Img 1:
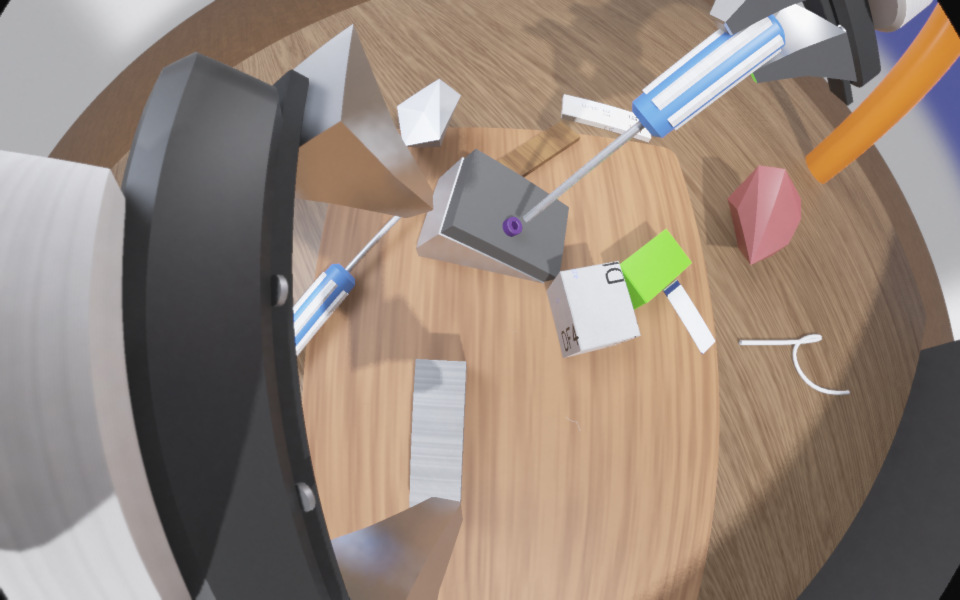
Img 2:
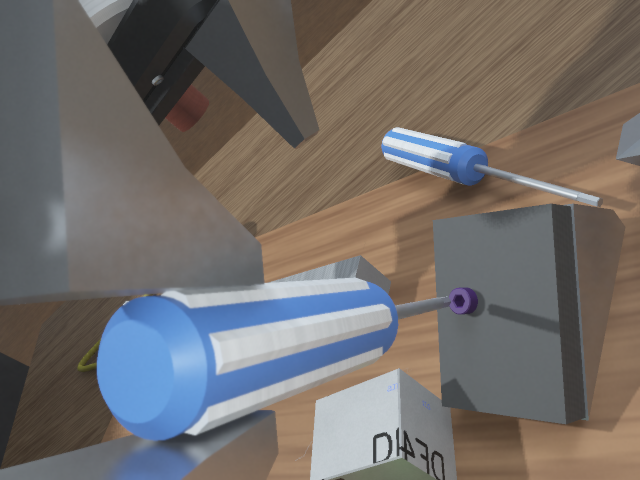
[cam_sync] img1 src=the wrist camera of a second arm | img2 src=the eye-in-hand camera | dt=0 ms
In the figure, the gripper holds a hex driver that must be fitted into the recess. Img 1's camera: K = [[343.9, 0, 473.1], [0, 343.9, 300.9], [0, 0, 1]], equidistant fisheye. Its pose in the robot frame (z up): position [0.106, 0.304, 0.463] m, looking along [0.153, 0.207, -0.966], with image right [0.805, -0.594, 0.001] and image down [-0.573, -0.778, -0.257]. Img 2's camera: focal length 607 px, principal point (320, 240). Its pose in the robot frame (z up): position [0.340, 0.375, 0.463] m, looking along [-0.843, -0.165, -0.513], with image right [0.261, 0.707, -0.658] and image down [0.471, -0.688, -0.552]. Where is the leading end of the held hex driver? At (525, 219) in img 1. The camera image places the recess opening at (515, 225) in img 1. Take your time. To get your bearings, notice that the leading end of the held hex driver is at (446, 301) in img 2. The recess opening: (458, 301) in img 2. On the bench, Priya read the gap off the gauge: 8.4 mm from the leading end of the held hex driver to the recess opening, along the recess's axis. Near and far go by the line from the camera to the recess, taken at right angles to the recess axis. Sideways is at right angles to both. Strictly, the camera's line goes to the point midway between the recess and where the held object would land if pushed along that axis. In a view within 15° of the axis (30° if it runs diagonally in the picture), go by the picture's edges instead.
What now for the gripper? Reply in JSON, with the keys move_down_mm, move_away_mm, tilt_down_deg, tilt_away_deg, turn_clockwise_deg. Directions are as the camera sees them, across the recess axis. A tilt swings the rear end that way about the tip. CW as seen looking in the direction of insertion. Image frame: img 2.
{"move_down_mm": 0.1, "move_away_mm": 0.6, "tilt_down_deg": -3, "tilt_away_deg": 22, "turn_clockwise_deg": 2}
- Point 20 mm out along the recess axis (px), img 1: (540, 214)
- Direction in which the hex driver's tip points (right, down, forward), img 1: [-0.59, 0.44, 0.68]
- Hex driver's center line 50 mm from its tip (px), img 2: (399, 312)
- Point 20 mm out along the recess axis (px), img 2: (424, 303)
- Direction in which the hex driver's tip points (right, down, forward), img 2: [0.45, 0.03, 0.89]
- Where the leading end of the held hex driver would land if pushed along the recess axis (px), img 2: (460, 300)
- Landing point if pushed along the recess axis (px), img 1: (515, 224)
